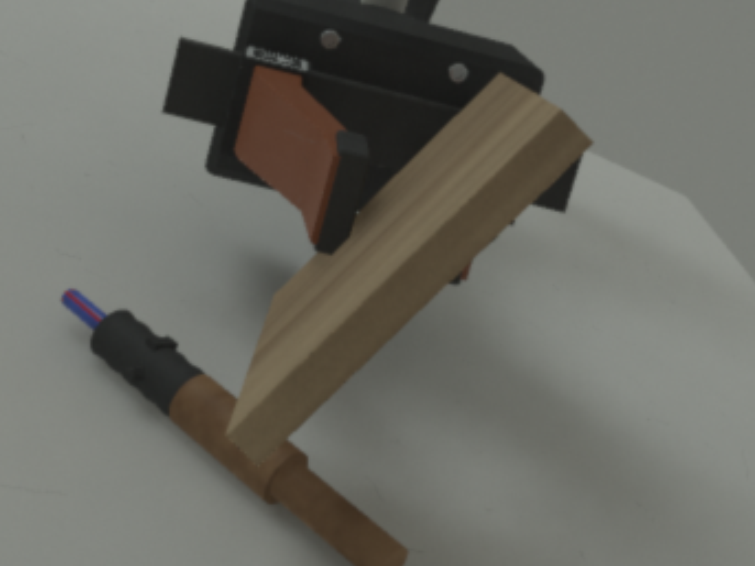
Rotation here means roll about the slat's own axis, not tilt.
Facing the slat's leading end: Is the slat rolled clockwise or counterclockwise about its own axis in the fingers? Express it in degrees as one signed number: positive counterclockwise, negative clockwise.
-31
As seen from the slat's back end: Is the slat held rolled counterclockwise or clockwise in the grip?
counterclockwise
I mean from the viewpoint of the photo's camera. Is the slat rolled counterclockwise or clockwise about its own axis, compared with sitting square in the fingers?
clockwise
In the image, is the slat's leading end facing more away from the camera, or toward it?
toward
